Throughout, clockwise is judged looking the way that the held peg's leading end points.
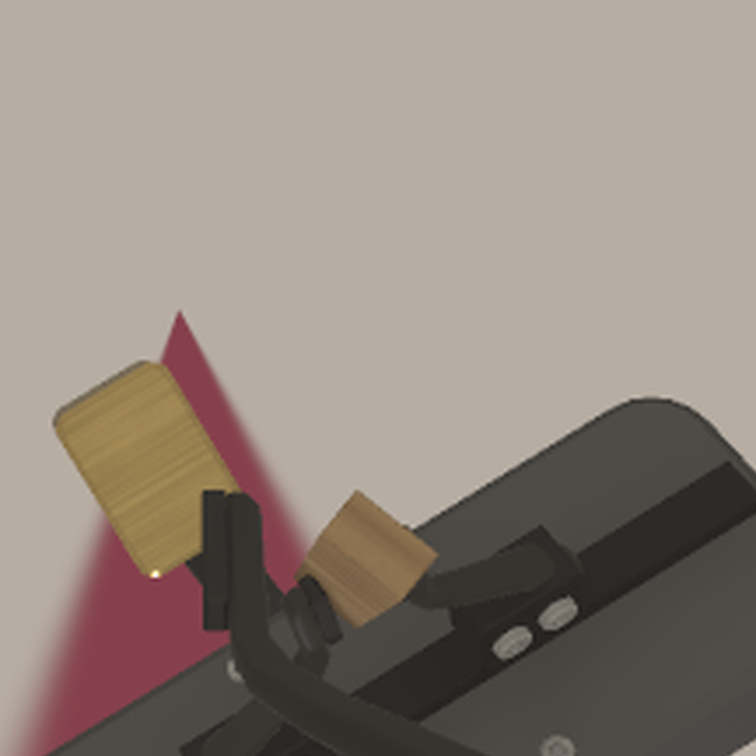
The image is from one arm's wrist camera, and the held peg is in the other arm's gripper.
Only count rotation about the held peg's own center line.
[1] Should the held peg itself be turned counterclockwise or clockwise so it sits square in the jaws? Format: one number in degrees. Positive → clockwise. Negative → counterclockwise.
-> -19

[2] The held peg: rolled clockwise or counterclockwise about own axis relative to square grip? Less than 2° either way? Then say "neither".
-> Clockwise
